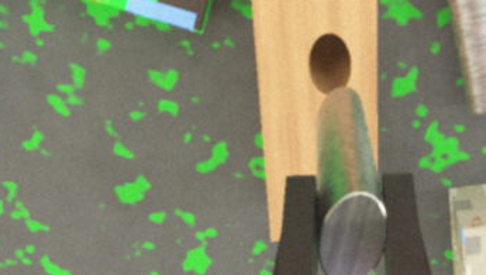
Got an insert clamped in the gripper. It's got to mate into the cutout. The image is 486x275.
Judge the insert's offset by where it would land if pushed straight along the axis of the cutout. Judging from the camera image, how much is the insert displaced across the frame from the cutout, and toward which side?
2 mm toward the right
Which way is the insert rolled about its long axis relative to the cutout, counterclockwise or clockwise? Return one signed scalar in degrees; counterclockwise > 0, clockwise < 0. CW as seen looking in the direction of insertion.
-14
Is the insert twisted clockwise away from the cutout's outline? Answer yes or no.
Yes
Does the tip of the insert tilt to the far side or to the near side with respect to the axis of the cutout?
Far side
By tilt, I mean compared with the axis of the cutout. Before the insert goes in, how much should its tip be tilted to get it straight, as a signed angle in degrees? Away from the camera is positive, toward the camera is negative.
-5°
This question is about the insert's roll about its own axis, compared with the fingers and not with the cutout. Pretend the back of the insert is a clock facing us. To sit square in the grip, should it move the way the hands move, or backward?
It should move backward, 14°.
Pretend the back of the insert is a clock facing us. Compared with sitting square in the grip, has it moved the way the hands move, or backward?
It has moved the way the hands move, 14°.
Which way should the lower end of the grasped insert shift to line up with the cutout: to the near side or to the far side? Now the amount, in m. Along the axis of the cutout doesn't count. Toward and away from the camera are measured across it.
0.002 m to the near side
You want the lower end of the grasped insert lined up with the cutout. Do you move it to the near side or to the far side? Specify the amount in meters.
0.002 m to the near side
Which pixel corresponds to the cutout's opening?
(330, 64)
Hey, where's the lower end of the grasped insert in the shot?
(339, 121)
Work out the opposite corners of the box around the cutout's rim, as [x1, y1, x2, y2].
[308, 33, 351, 95]
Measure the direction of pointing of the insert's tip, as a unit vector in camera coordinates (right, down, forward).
[-0.04, -0.39, 0.92]
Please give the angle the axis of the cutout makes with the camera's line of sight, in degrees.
19
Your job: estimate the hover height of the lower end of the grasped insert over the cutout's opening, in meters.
0.034
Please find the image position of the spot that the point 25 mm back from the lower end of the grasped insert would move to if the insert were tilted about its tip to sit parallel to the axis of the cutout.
(342, 168)
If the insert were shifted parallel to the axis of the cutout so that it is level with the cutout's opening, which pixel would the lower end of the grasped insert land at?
(336, 72)
